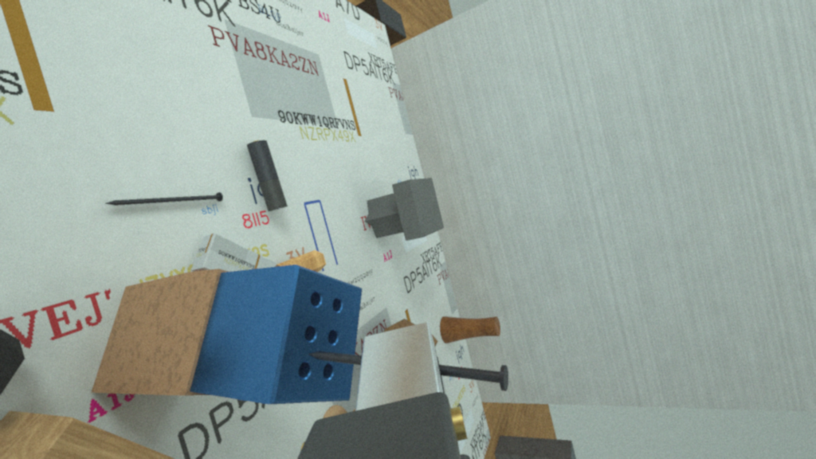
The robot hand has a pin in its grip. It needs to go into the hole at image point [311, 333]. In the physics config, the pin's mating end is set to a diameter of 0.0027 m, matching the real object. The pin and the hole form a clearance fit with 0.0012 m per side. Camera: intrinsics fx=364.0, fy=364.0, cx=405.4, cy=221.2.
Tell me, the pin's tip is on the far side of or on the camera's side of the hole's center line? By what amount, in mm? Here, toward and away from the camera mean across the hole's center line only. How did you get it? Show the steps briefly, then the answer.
Tip at x=308, y=354, hole at x=311, y=333
Gap along the axis ≈ 5.7 mm
Pushed straight in, it lands at x=295, y=353
Its miss has a component of 12.6 px towards the camera
Scale that way ≈ 2.17 px/mm
Offset = 12.6 / 2.17 = 5.8 mm
Answer: 5.8 mm to the camera's side
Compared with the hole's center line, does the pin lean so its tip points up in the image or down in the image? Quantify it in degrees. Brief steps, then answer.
Tip at x=308, y=354
50 mm back along its center line: x=458, y=372
If it were straight, that would be at x=453, y=362
The difference has a component of 10.3 px down in the image
At about 4.19 px/mm, that's 10.3 / 4.19 = 2.5 mm
Its tail end leans asin(2.5 / 50) = 3° that way, so its tip points up in the image
Answer: 3 degrees up
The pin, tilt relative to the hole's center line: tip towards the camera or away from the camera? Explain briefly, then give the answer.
Tip at x=308, y=354
50 mm back along its center line: x=458, y=372
If it were straight, that would be at x=453, y=362
The difference has a component of 6.1 px away from the camera
At about 1.53 px/mm, that's 6.1 / 1.53 = 4.0 mm
Its tail end leans asin(4.0 / 50) = 5° that way, so its tip points towards the camera
Answer: Towards
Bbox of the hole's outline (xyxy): [305, 325, 316, 341]
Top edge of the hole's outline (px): x=311, y=325
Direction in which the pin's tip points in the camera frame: [-0.90, 0.06, 0.44]
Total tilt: 5 degrees
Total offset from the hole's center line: 8.7 mm
